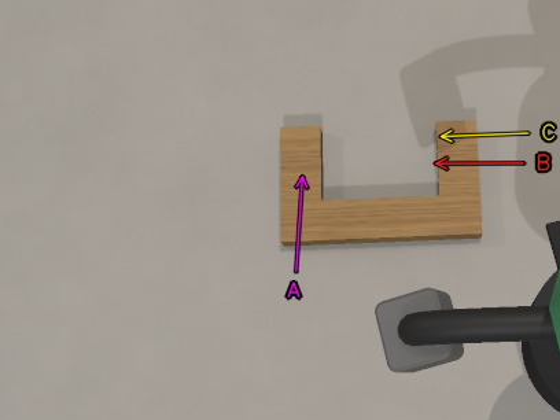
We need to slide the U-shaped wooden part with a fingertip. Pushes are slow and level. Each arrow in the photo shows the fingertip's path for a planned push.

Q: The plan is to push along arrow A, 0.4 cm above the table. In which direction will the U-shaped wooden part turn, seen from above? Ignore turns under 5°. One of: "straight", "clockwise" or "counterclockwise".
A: clockwise
